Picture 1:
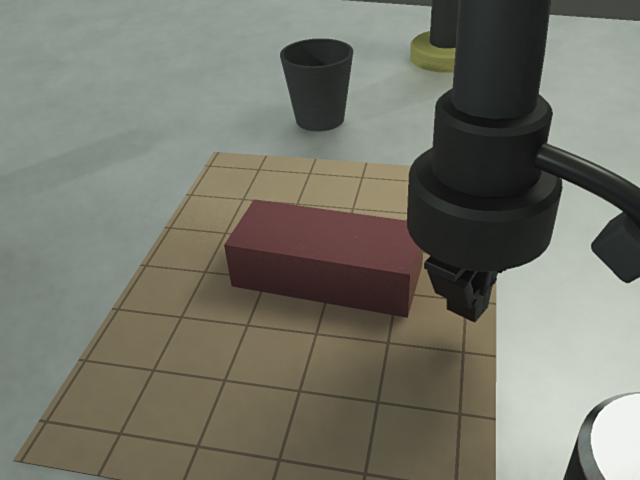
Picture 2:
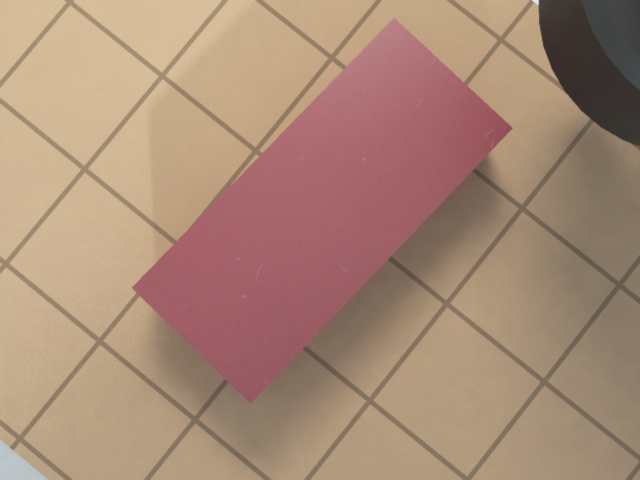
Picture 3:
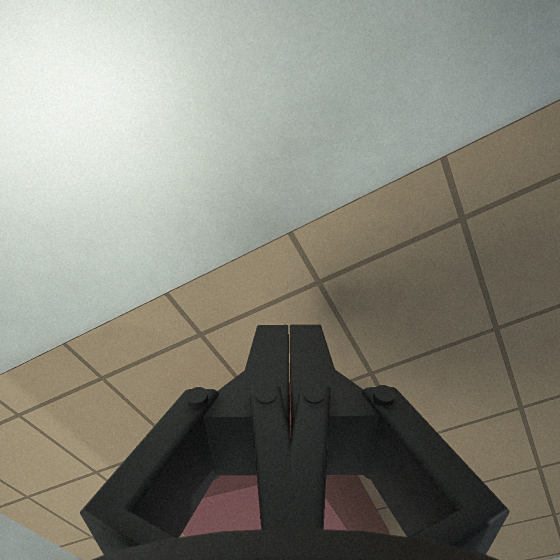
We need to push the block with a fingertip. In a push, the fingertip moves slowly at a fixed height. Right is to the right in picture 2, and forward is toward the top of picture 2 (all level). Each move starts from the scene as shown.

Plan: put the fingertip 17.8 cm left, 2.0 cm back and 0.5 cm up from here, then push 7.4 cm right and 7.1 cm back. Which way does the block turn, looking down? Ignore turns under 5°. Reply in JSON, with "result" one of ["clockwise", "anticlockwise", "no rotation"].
{"result": "anticlockwise"}

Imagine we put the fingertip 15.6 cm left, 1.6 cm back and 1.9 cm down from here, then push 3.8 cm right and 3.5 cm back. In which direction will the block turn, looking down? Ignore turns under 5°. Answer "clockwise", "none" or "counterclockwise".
counterclockwise

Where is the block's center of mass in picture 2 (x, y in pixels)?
[323, 213]
